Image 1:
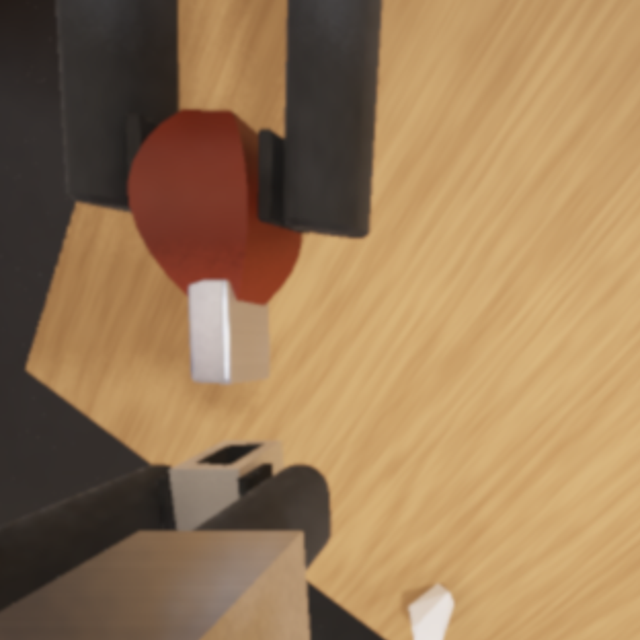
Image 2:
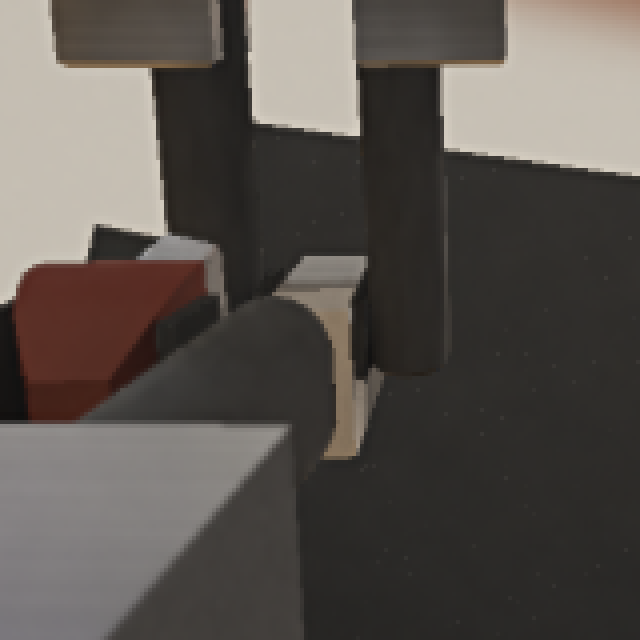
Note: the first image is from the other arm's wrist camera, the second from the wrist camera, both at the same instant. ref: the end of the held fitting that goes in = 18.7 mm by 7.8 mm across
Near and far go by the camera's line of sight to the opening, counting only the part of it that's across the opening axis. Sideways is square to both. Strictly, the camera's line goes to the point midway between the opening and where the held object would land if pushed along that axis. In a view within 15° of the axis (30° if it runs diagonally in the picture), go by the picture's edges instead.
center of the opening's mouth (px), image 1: (230, 453)
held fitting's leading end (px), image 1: (231, 380)
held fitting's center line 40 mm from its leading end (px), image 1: (224, 151)
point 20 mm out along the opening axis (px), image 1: (221, 364)
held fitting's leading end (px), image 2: (198, 296)
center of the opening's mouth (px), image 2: (307, 385)
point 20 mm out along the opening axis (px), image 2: (284, 428)
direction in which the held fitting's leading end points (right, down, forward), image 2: [-0.06, -0.30, 0.95]
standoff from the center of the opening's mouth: 19.3 mm
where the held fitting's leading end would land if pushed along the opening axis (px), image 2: (230, 267)
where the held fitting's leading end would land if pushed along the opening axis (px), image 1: (241, 480)

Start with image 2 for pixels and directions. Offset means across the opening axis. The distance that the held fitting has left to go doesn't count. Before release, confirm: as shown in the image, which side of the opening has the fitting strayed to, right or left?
Left

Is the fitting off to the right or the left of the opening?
It's off to the left.

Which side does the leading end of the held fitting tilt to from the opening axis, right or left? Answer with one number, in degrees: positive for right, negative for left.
+1.9

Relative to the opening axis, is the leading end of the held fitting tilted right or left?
right

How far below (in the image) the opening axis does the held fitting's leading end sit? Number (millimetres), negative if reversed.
-19.8

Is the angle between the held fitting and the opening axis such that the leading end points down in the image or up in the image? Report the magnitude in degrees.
up, 4.9 degrees

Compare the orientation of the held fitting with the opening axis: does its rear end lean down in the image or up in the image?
down
